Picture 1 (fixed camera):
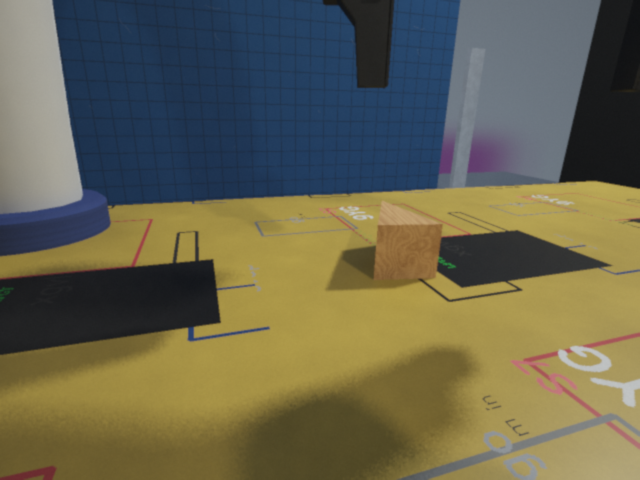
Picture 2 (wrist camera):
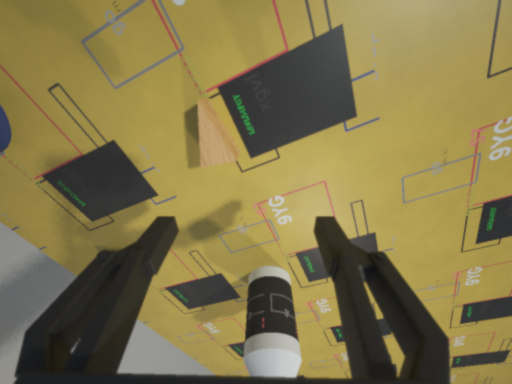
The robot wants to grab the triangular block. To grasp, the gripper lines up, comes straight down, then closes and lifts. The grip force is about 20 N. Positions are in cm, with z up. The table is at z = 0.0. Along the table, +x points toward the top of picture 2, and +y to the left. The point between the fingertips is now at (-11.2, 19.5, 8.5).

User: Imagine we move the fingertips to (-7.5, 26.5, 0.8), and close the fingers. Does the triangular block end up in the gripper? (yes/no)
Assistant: no
